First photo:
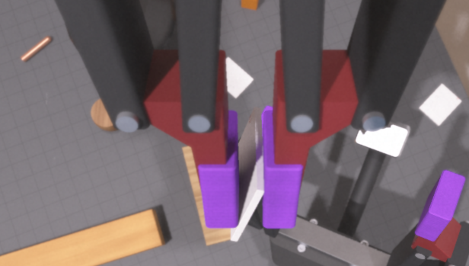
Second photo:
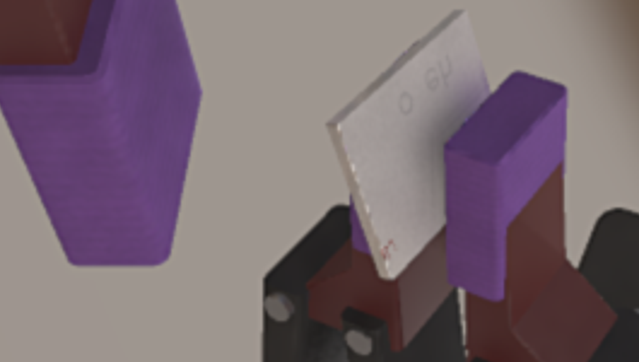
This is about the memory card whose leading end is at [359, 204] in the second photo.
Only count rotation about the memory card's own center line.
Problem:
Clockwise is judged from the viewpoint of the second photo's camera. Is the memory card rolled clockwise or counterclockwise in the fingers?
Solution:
counterclockwise
